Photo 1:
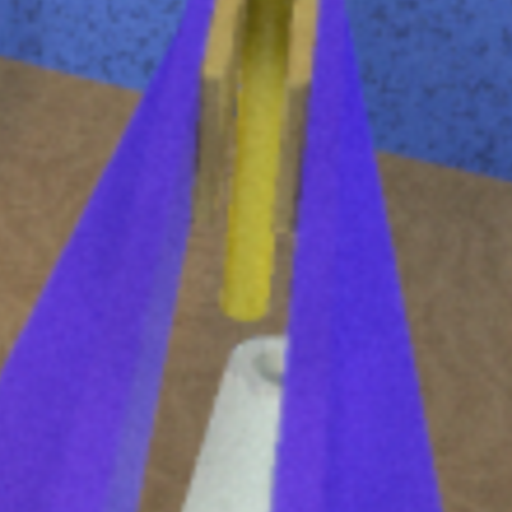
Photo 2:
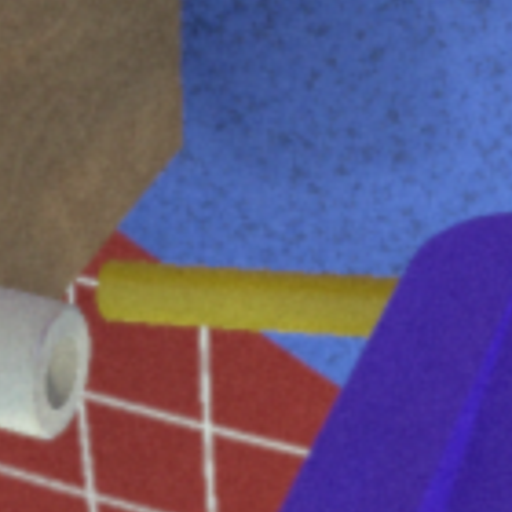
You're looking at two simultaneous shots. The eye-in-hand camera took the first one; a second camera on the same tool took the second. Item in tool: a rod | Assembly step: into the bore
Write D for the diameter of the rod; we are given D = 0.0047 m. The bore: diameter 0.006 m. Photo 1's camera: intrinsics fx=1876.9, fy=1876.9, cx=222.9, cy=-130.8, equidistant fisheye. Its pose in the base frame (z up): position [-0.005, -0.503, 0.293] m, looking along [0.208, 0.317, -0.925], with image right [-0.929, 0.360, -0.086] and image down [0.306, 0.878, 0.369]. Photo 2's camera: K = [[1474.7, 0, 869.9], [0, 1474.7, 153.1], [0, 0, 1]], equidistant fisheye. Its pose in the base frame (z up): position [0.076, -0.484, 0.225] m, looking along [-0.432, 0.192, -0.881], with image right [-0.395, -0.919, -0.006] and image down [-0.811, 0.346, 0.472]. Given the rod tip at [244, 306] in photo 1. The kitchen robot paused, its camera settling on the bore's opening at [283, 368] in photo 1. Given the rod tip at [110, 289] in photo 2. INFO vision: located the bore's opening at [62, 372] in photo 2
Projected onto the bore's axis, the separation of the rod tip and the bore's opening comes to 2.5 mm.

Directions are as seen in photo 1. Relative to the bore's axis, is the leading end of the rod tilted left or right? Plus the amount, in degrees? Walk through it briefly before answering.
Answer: Leading end at [244, 306]
30 mm back along its center line: [267, 43]
If it were straight, that would be at [319, 52]
The difference has a component of 52.2 px left
At about 10.75 px/mm, that's 52.2 / 10.75 = 4.9 mm
Its rear end leans asin(4.9 / 30) = 9° that way, so its leading end points right
Final answer: 9 degrees right

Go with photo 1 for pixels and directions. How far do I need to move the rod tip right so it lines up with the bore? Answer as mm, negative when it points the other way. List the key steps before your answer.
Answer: Leading end at [244, 306], bore at [283, 368]
Gap along the axis ≈ 2.5 mm
Pushed straight in, it lands at [238, 326]
Its miss has a component of 55.7 px left
Scale that way ≈ 9.98 px/mm
Offset = 55.7 / 9.98 = 5.6 mm
Final answer: 5.6

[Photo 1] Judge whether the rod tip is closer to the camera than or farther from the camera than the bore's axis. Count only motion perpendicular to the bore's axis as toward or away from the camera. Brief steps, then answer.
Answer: Photo 1: leading end at [244, 306], bore at [283, 368]
Photo 2: leading end at [110, 289], bore at [62, 372]
Let g be the gap along the axis, d the offset away from photo 1's camera, and s the offset to the right in photo 1
s ≈ -5.6 mm
In photo 1 it looks 4.7 mm out along the axis: 0.8 g + 0.59 d + 0.01 s = 4.7
In photo 2 it looks -7.3 mm across the axis (down is positive): -0.59 d + 0.81 s = -7.3
Solving: g = 2.5 mm, d = 4.7 mm
Final answer: farther
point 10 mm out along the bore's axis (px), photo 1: [309, 289]
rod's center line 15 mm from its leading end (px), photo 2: [278, 301]
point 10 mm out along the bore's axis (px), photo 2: [173, 399]
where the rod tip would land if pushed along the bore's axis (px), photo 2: [83, 283]

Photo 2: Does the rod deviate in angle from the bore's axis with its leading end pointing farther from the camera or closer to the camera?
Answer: farther
